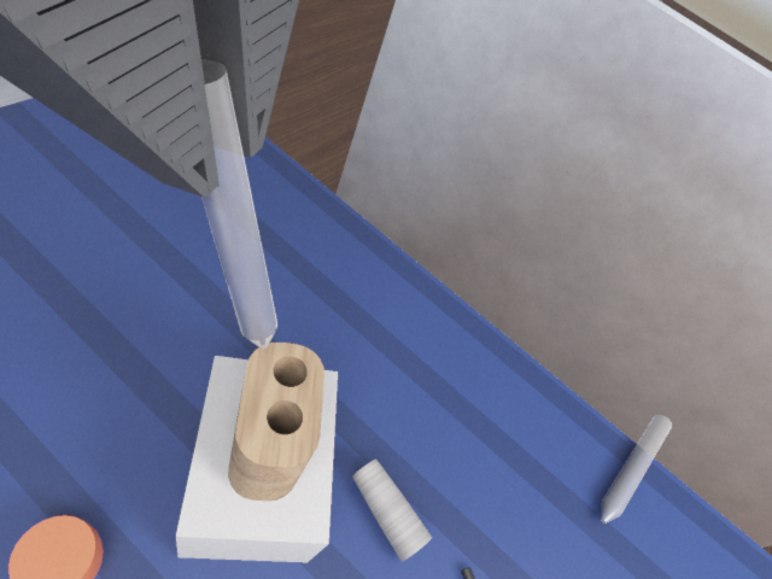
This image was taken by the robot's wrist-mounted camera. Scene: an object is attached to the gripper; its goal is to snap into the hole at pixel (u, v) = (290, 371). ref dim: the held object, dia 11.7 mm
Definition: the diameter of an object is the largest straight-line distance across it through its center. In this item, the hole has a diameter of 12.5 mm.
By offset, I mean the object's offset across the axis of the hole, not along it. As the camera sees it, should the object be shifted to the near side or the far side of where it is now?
the far side
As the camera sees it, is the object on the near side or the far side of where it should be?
the near side
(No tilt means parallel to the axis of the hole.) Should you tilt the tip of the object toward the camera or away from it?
away
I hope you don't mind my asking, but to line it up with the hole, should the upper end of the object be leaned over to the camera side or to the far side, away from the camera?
Camera side
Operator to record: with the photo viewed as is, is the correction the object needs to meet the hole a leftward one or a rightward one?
Rightward
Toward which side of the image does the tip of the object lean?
Right
